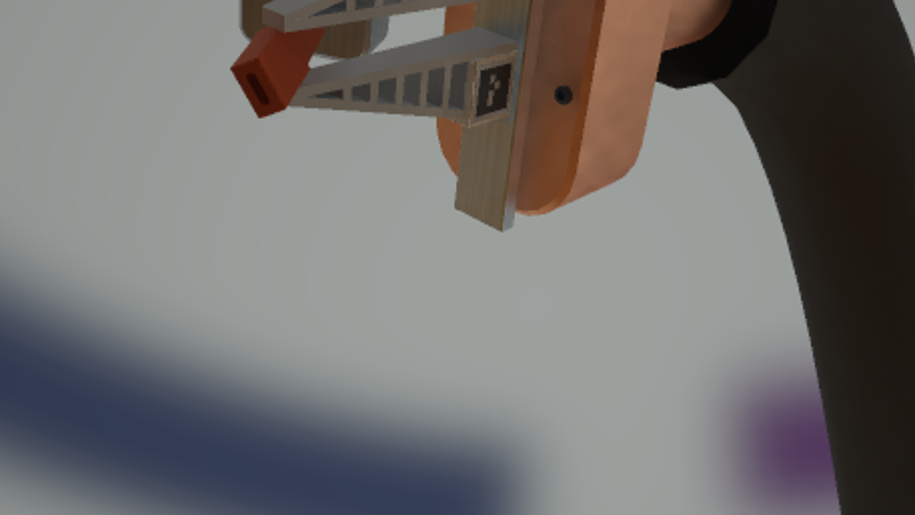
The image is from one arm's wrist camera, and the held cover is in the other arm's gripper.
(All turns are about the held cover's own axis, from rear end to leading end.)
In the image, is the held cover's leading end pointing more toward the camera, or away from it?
Toward

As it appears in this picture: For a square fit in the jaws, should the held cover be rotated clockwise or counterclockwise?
Clockwise

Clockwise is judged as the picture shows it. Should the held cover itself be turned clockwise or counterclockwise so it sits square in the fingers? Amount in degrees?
28° clockwise
